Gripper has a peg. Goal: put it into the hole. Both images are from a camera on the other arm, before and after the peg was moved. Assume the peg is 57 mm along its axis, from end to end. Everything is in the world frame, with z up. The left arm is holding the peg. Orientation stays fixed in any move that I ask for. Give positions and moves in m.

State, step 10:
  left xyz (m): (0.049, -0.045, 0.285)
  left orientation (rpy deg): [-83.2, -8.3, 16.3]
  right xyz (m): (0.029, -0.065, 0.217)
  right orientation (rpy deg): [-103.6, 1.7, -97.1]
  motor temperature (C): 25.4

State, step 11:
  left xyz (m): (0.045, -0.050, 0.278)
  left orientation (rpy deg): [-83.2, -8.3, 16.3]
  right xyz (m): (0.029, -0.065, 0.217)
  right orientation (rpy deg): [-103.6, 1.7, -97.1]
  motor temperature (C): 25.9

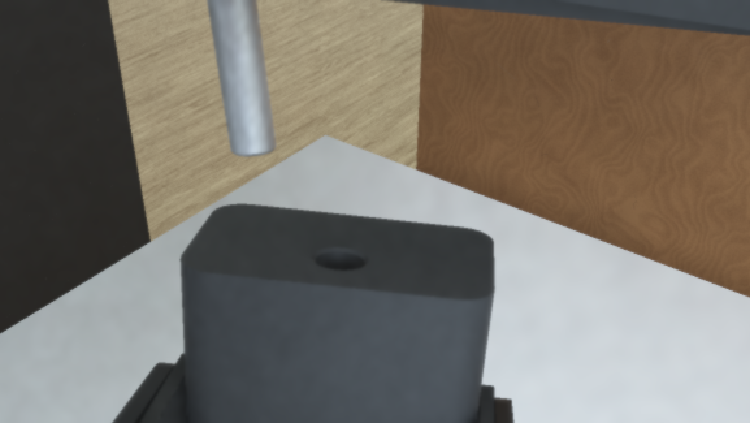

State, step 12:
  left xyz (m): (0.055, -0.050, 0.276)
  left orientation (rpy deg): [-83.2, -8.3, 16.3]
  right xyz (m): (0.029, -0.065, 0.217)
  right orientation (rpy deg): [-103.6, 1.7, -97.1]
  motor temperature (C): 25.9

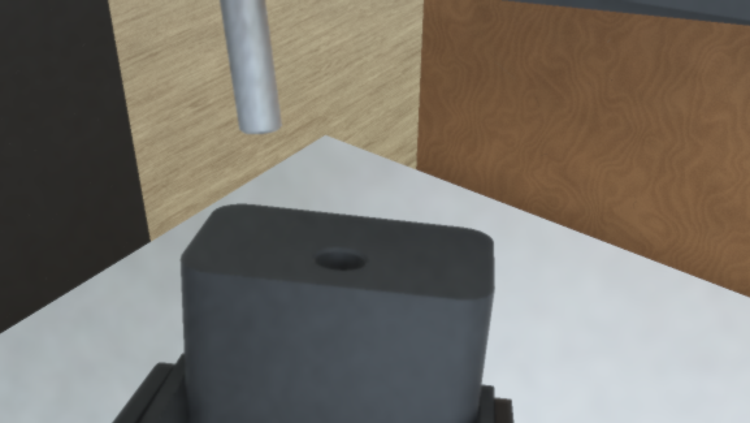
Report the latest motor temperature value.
25.9 C

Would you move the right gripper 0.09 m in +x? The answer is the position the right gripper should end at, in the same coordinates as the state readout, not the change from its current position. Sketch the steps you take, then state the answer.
Now at (0.029, -0.065, 0.217)
Move by (0.090, 0.000, 0.000)
x: 0.029 + 0.090 = 0.119
y: -0.065 + 0.000 = -0.065
z: 0.217 + 0.000 = 0.217
Answer: (0.119, -0.065, 0.217)
